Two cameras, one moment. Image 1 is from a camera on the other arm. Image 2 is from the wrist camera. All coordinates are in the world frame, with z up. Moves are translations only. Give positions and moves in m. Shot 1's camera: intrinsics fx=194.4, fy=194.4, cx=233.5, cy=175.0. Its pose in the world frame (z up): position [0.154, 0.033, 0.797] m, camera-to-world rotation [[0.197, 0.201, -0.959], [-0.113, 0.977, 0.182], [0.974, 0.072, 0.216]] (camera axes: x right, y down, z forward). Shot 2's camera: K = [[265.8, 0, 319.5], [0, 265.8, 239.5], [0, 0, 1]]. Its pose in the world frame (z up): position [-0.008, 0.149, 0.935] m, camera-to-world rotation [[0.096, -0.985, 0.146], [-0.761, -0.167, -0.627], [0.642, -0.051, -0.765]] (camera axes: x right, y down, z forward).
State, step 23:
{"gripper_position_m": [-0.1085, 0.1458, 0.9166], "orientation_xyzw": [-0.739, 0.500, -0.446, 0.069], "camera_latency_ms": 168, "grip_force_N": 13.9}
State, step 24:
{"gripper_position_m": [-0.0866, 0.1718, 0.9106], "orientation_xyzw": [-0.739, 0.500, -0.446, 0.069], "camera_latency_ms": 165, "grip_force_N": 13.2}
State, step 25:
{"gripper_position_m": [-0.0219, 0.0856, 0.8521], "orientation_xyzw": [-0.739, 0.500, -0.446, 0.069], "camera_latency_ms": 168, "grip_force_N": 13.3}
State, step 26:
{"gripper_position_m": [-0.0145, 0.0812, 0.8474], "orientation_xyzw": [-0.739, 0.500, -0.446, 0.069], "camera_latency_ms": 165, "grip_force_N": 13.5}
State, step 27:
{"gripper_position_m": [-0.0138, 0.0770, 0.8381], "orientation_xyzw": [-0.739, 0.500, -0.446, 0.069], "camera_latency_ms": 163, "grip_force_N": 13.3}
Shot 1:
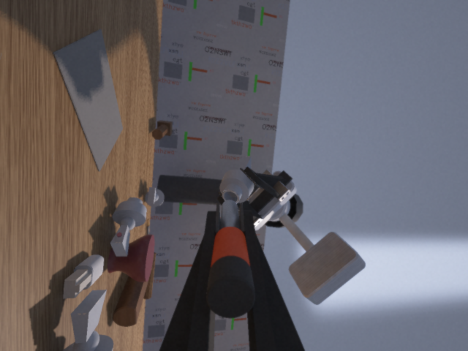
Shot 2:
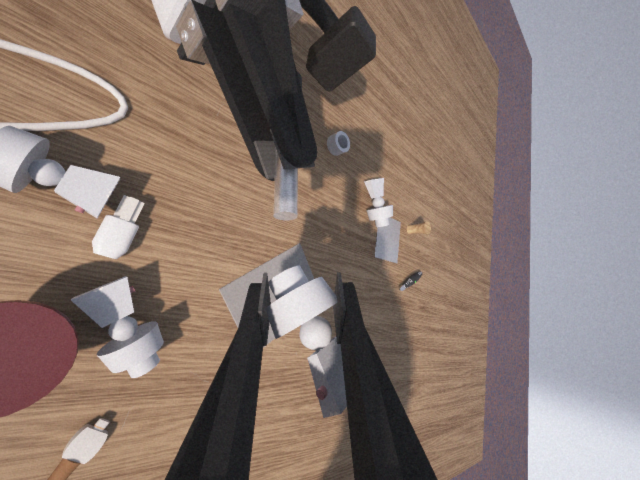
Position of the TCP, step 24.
[-0.0866, 0.1718, 0.9106]
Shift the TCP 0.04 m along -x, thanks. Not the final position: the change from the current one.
[-0.0400, 0.0000, 0.0000]
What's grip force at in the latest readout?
13.3 N
